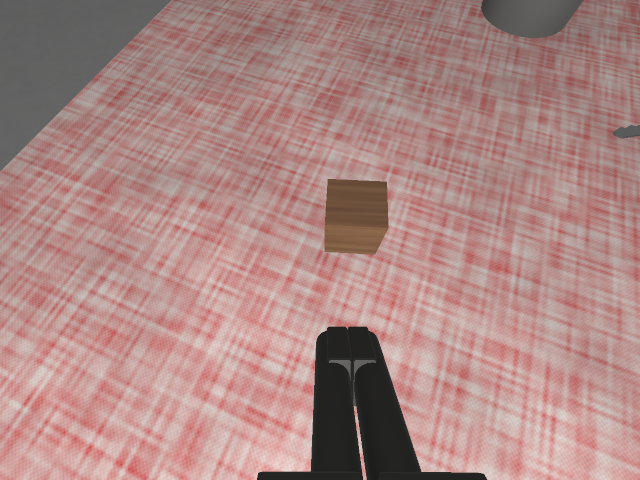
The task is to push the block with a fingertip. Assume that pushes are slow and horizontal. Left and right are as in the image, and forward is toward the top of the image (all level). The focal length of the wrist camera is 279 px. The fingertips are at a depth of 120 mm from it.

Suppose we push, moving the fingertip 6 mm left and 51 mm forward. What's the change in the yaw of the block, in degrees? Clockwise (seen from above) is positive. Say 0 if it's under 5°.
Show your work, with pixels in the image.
The push goes from (347, 347) to (330, 237).
In the image, it goes mostly up.
The center of mass is at (353, 219). Projected to the push's height, it's at (352, 223).
The push's line passes left of the center of mass.
Pushing up, left of the center of mass, turns it clockwise.
Answer: 17

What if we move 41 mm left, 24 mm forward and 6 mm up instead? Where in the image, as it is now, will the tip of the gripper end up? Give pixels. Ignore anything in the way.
(253, 289)
